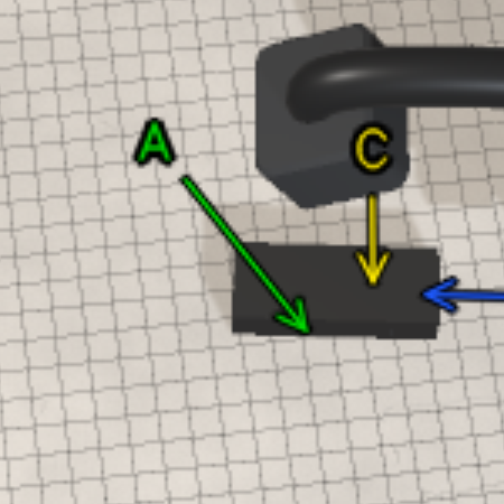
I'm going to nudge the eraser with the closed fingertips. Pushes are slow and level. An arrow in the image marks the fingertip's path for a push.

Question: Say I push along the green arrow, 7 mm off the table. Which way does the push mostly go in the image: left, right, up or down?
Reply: down

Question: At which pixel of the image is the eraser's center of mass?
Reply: (335, 291)

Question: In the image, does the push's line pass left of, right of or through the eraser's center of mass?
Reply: Left of it

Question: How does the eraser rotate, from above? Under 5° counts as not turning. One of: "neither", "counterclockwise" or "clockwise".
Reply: counterclockwise
